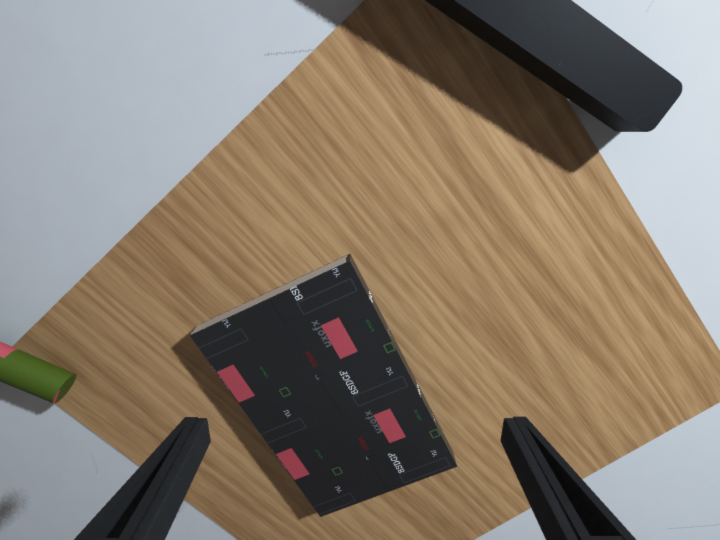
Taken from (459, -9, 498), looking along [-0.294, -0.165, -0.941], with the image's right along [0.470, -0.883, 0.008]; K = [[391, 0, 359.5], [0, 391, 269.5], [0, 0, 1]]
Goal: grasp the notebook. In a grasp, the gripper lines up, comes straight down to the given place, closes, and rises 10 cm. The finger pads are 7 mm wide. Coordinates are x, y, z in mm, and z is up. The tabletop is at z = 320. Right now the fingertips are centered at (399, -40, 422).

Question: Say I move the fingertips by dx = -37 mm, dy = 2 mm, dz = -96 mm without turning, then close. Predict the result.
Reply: A finger hits the notebook on the way in.

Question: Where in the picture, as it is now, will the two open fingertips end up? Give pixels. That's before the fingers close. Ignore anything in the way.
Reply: (247, 342) and (388, 342)

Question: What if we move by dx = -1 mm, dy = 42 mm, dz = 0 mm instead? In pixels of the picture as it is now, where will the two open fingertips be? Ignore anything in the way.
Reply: (31, 362) and (345, 362)

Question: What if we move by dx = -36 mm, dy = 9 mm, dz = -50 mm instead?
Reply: (200, 393) and (382, 393)
